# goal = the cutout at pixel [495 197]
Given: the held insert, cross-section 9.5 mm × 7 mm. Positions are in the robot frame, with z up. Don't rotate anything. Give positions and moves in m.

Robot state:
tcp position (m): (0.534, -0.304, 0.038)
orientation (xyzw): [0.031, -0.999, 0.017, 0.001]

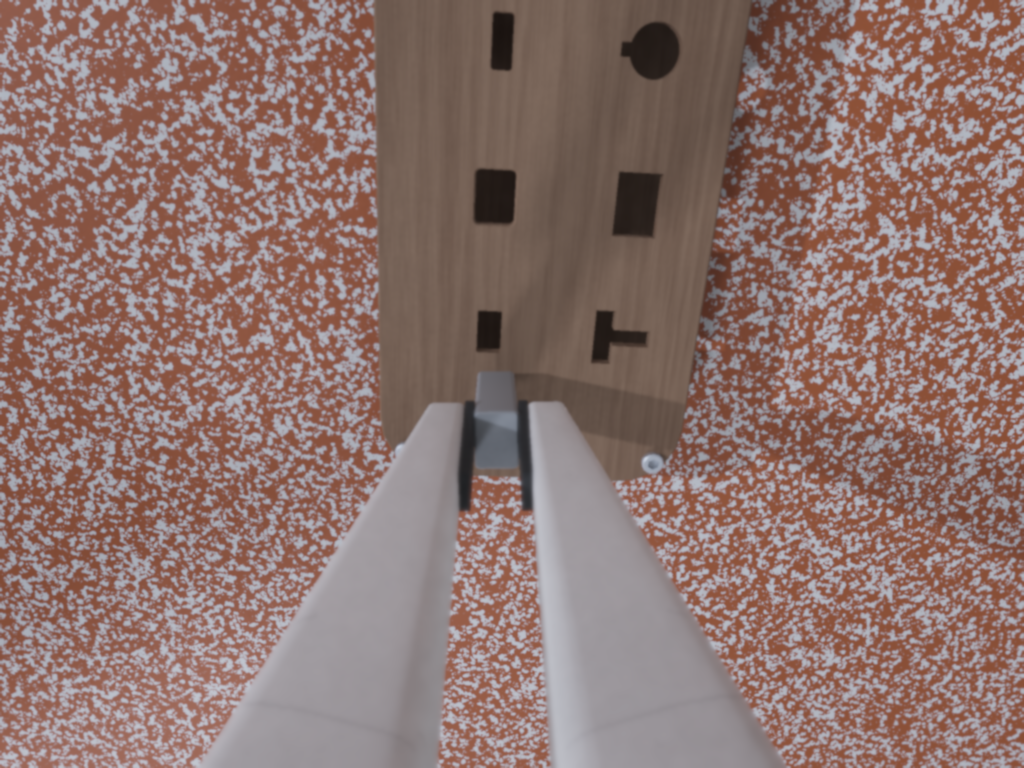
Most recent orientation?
[0.031, -0.999, 0.017, 0.001]
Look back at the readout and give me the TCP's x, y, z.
(0.534, -0.304, 0.038)
